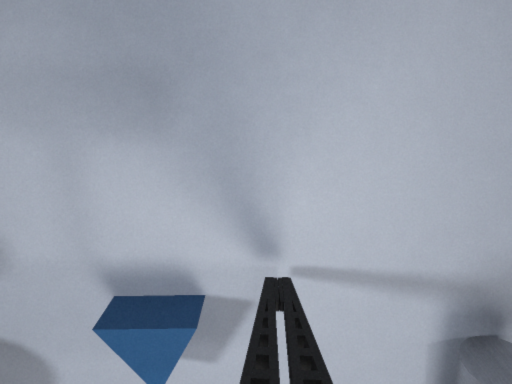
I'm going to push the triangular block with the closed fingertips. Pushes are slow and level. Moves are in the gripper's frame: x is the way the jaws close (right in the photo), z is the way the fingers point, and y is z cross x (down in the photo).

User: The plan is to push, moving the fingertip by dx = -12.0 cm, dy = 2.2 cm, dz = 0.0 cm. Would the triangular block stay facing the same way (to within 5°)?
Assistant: Yes

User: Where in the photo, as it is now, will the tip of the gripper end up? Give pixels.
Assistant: (59, 310)
